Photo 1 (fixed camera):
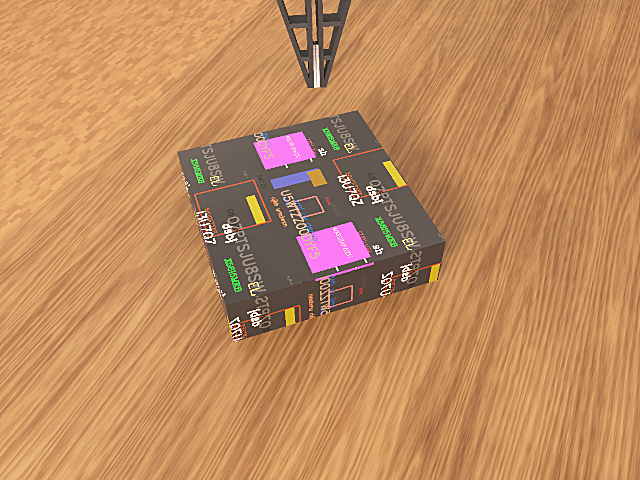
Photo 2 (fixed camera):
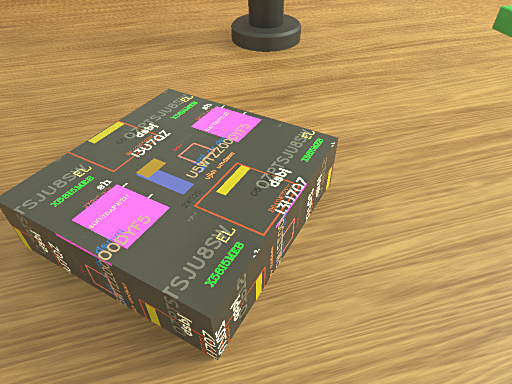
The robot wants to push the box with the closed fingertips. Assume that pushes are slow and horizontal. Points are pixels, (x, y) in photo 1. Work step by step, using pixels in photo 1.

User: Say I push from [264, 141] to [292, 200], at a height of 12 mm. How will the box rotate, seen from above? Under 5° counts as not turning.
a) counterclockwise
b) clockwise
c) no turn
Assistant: Center of mass: [302, 213]
The line of the push goes through the center of mass.
That leaves almost no lever to turn it.
Answer: c
